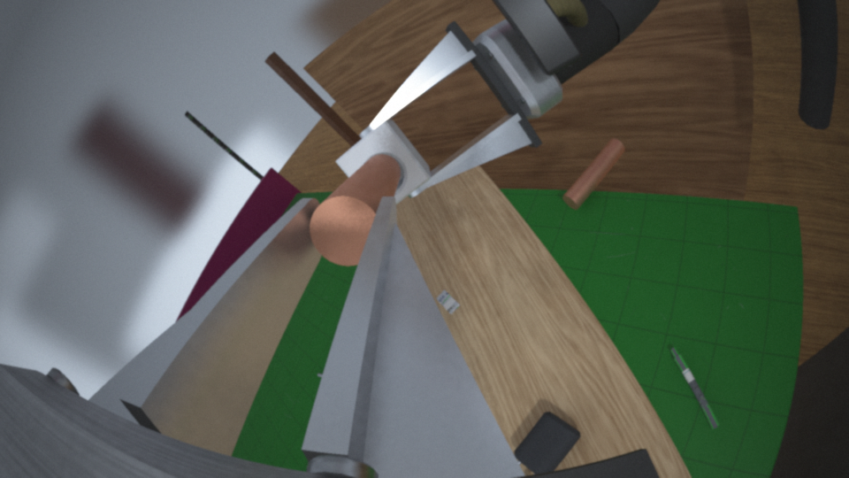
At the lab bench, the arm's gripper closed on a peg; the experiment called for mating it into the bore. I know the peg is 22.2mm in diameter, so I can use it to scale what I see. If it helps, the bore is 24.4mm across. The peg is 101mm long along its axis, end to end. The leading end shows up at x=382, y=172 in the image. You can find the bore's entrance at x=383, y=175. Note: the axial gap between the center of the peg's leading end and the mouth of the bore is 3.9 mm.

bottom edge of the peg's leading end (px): x=382, y=190
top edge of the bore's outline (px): x=383, y=155
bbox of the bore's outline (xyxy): [364, 155, 403, 195]
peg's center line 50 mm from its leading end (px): x=369, y=192
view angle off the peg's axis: 12°
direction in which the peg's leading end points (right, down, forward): [-0.01, -0.36, 0.93]
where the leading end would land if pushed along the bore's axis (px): x=382, y=171
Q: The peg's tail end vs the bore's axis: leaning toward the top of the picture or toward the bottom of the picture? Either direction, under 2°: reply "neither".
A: neither
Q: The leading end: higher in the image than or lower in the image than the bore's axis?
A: higher
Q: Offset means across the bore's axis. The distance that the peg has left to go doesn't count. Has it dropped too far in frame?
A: No
